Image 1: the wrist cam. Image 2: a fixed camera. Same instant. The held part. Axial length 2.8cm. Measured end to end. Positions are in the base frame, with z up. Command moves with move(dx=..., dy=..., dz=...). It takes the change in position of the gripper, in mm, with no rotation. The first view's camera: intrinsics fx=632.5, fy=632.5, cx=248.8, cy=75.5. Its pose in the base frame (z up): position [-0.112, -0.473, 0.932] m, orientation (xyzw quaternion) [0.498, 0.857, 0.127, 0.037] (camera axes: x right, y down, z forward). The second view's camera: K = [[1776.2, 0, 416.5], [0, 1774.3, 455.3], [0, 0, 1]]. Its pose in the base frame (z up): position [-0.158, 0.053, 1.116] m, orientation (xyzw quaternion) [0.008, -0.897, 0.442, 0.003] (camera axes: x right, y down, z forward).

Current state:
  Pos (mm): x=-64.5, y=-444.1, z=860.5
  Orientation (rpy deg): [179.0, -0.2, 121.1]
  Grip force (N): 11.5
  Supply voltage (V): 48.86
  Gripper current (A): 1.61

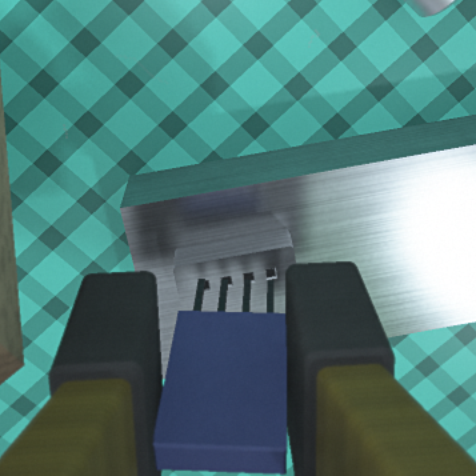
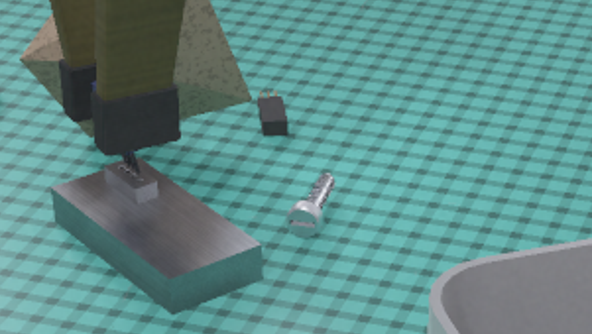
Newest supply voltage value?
48.86 V
